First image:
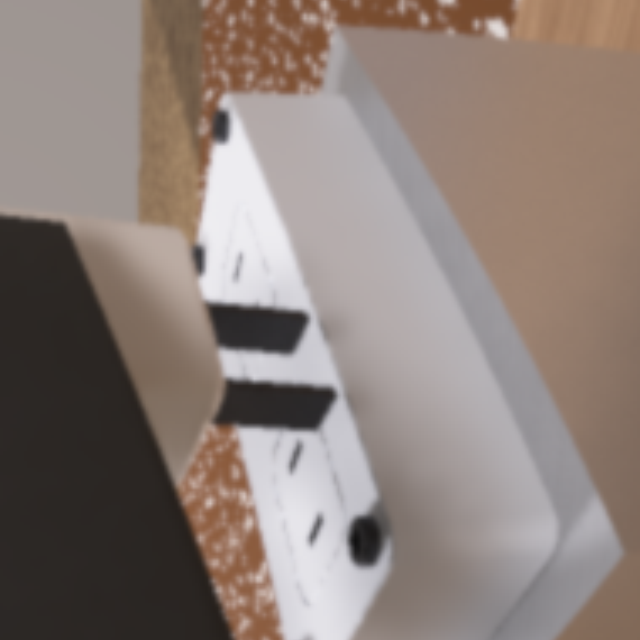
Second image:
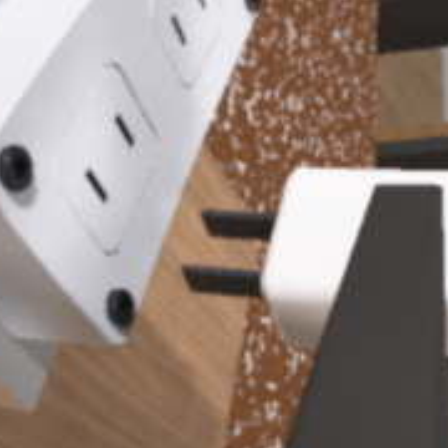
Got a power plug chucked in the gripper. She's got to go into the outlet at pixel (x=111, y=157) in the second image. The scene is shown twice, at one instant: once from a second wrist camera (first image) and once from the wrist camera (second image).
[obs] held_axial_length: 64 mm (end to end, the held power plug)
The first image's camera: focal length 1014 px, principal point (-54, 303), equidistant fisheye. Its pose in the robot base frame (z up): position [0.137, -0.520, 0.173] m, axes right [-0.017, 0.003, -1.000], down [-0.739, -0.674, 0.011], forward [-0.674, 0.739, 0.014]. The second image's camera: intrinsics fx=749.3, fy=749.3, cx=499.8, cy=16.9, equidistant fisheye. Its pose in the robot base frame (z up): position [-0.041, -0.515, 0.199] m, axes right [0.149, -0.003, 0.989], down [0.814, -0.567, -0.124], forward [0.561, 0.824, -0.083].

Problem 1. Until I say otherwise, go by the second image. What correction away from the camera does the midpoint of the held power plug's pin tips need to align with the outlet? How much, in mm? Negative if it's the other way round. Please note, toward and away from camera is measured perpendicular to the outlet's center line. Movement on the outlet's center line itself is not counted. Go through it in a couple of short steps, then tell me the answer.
The second image: leading end at (195, 249), outlet at (111, 157)
The first image: leading end at (315, 370), outlet at (305, 492)
Let g be the gap along the axis, d the offset away from the second image's camera, and s the offset downward in the second image
s ≈ 16.0 mm
In the second image it looks 13.4 mm out along the axis: 0.81 g + 0.58 d - 0.05 s = 13.4
In the first image it looks -14.6 mm across the axis (down is positive): -0.98 d + 0.18 s = -14.6
Solving: g = 4.8 mm, d = 17.8 mm
So: -17.8
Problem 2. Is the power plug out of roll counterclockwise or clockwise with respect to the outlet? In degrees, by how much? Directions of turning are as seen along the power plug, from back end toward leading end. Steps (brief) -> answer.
Across its leading end, its midline runs from (184, 281) to (205, 219)
Matched to the outlet, that would run from (184, 281) to (205, 219)
So it's rolled about 0°
So: 0°
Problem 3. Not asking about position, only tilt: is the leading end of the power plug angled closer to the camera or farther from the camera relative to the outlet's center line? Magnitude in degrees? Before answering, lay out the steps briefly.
Leading end at (195, 249)
30 mm back along its center line: (359, 260)
If it were straight, that would be at (353, 243)
The difference has a component of 5.9 px farther from the camera
At about 1.84 px/mm, that's 5.9 / 1.84 = 3.2 mm
Its back end leans asin(3.2 / 30) = 6° that way, so its leading end points closer to the camera
So: Closer, 6°
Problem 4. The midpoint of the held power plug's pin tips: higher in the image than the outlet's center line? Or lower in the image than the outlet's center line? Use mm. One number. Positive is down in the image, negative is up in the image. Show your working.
Leading end at (195, 249), outlet at (111, 157)
Gap along the axis ≈ 4.6 mm
Pushed straight in, it lands at (173, 250)
Its miss has a component of 94.2 px down in the image
Scale that way ≈ 5.88 px/mm
Offset = 94.2 / 5.88 = 16.0 mm
So: 16.0
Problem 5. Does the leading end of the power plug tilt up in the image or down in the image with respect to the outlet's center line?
Up
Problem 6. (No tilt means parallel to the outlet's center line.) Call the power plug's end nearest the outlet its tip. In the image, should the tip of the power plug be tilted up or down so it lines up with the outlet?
down
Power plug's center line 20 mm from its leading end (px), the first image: (160, 356)
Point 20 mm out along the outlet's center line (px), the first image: (165, 499)
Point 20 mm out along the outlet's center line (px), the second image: (217, 150)
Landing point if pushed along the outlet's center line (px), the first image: (350, 369)
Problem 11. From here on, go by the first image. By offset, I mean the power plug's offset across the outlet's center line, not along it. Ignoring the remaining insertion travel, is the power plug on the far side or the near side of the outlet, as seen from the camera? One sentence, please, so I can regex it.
It is on the near side.
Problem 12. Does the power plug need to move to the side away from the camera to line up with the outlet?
Yes
